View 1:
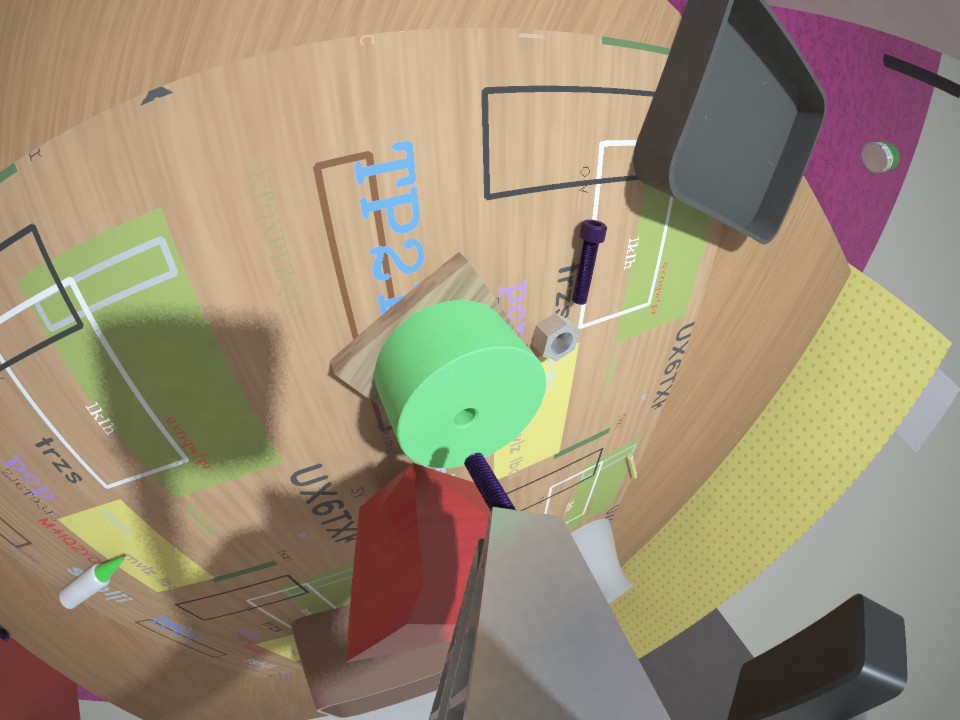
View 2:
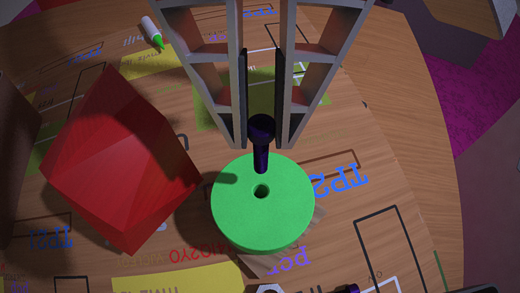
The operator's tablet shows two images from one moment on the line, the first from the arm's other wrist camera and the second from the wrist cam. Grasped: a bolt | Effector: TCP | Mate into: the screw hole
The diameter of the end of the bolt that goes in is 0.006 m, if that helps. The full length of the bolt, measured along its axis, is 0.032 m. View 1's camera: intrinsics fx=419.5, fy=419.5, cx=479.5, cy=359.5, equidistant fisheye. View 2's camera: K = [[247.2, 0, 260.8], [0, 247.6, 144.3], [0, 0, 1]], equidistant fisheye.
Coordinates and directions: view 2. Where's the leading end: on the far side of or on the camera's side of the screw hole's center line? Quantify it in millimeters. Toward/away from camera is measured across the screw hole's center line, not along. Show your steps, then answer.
View 2: leading end at (260, 168), screw hole at (260, 190)
View 1: leading end at (473, 459), screw hole at (465, 418)
Let g be the gap along the axis, d the offset away from view 2's camera, and s the offset to the right in view 2
s ≈ 0.1 mm
In view 2 it looks 9.6 mm out along the axis: 0.34 g + 0.94 d = 9.6
In view 1 it looks 10.7 mm out along the axis: 0.8 g - 0.31 d - 0.52 s = 10.7
Solving: g = 15.3 mm, d = 4.7 mm
Answer: far side, 4.7 mm
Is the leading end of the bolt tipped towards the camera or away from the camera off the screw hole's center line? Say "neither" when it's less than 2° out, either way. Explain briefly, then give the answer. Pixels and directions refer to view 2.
If it were straight, the bolt would be seen about 25° from end-on
It's seen about 25° from end-on
Its rear end leans 25 - 25 = 0°
Answer: neither
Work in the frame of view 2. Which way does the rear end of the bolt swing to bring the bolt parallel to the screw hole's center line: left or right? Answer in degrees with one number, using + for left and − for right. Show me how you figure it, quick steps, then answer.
Leading end at (260, 168)
30 mm back along its center line: (261, 128)
If it were straight, that would be at (260, 128)
The difference has a component of 0.7 px right
At about 3.11 px/mm, that's 0.7 / 3.11 = 0.2 mm
Its rear end leans asin(0.2 / 30) = 0° that way
Answer: 0
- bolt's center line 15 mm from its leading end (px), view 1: (498, 501)
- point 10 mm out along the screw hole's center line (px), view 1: (480, 442)
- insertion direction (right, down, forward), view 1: [-0.43, -0.59, 0.68]
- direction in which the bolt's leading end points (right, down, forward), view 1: [-0.43, -0.59, 0.69]
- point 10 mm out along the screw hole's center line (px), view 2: (260, 183)
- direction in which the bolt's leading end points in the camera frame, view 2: [-0.01, 0.51, 0.86]
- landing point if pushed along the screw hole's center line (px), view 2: (260, 181)
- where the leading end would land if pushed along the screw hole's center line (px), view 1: (451, 421)
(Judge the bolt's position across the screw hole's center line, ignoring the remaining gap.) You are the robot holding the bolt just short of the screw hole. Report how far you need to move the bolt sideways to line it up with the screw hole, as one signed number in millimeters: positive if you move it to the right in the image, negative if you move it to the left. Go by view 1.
+4.1 mm
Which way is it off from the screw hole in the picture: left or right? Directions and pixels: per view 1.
Left
